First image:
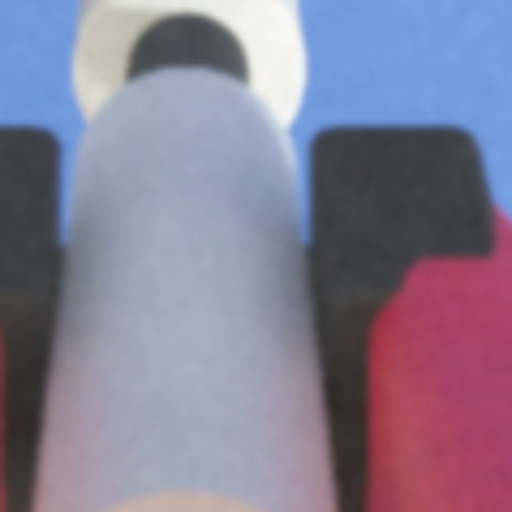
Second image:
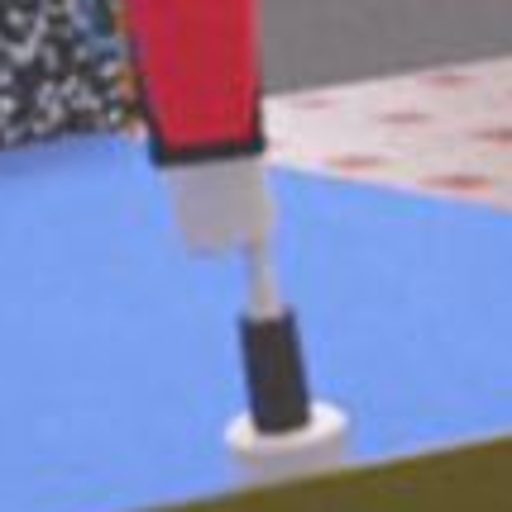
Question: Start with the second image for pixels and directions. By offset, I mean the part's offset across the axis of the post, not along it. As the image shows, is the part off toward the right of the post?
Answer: No

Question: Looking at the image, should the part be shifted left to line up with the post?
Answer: No
